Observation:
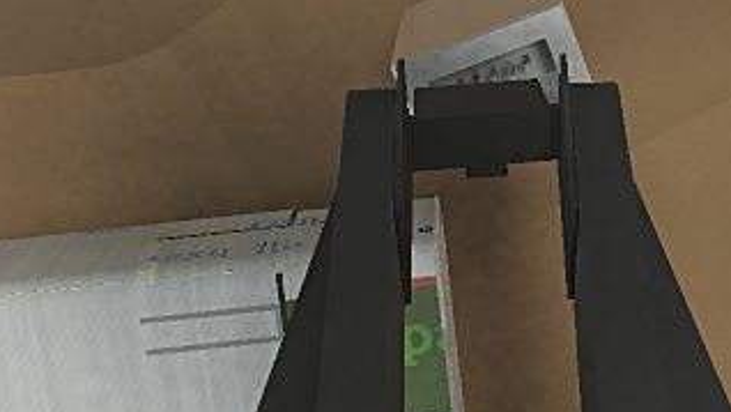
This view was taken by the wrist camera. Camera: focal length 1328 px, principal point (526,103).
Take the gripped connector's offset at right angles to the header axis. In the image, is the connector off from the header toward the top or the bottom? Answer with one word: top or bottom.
bottom

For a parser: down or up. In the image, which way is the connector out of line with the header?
down

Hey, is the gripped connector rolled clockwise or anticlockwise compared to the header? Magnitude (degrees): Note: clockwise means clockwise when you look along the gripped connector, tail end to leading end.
Clockwise, 17°

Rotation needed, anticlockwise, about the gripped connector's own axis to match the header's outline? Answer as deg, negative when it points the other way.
17

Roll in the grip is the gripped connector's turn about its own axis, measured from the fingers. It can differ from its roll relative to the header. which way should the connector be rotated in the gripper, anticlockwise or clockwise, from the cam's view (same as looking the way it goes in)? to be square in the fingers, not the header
clockwise

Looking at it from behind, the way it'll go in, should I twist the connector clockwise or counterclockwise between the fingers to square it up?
clockwise

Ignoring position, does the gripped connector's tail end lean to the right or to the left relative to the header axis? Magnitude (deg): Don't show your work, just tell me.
Right, 2°

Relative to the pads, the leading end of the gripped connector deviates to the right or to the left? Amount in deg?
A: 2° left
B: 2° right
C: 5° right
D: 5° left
A
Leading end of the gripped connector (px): (477,103)
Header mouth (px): (494,82)
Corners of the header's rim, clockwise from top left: (427,82), (545,37), (561,81), (444,126)
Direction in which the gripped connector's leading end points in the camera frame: [-0.08, -0.21, 0.97]
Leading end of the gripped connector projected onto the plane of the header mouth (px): (476,93)
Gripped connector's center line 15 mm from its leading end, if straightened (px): (479,139)
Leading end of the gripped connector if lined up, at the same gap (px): (496,92)
